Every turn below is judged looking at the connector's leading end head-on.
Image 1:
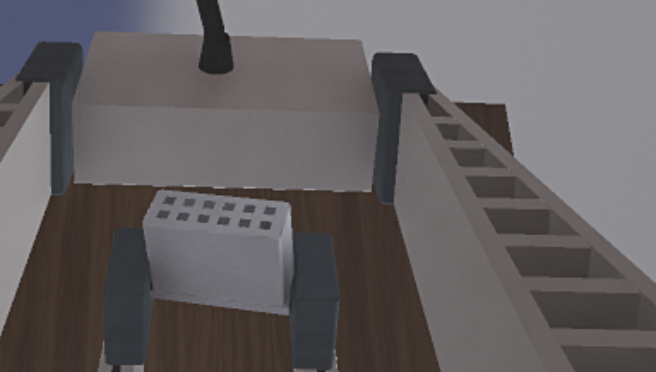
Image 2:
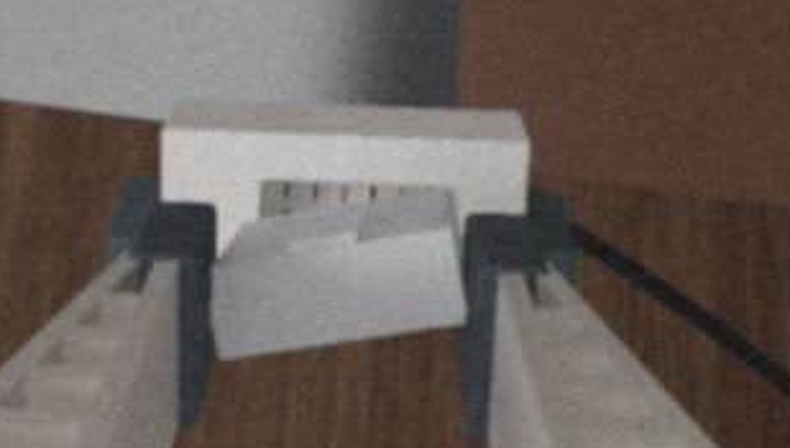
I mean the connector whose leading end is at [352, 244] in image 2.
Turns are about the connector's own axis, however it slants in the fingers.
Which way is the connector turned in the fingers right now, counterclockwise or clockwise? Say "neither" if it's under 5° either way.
clockwise
